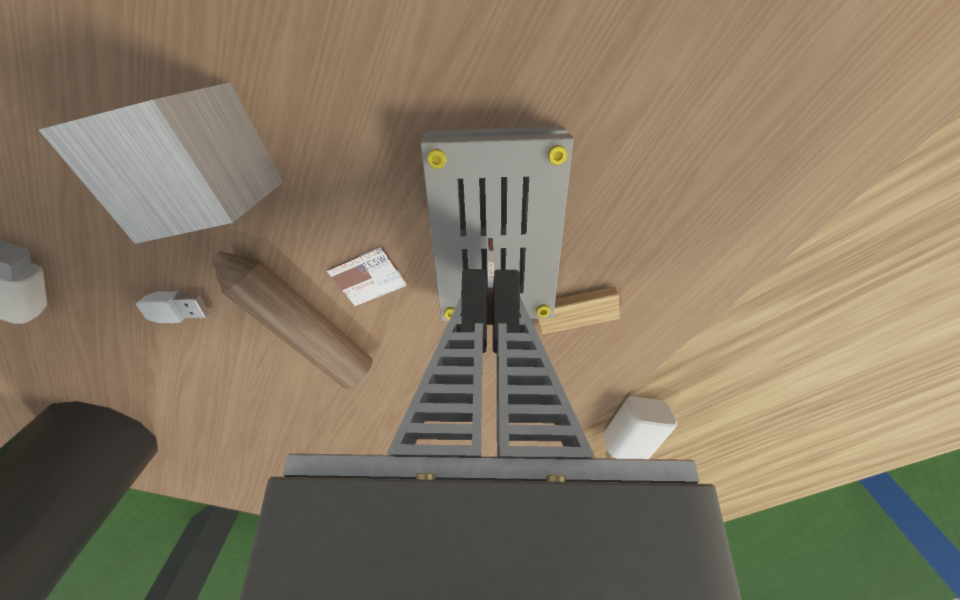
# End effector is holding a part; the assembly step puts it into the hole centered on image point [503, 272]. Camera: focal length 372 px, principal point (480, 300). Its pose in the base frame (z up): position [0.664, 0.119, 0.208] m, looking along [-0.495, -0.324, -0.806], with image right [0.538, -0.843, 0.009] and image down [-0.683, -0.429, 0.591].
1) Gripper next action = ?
Swing the part's back end 13° farther from the camera, pivoting on its leading end. Shift the part 5.6 mm right and 6.9 mm farther from the camera. Then slide it straight in.

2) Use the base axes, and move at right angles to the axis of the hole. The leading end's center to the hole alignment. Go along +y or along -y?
-y

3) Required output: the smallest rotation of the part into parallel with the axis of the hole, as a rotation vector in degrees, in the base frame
[8, -10, 0]

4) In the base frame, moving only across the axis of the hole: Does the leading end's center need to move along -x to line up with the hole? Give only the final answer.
Yes

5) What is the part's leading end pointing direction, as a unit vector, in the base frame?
[-0.17, -0.14, -0.98]

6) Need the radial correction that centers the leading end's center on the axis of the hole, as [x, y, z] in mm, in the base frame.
[-1.9, -8.7, 0.0]
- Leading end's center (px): (489, 265)
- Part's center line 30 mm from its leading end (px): (490, 292)
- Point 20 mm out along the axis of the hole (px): (506, 298)
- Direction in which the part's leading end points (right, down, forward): [0.02, -0.40, 0.92]
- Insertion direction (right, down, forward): [-0.01, -0.59, 0.81]
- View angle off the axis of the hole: 32°
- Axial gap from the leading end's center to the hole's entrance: 4.8 mm
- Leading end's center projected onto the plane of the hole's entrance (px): (489, 259)
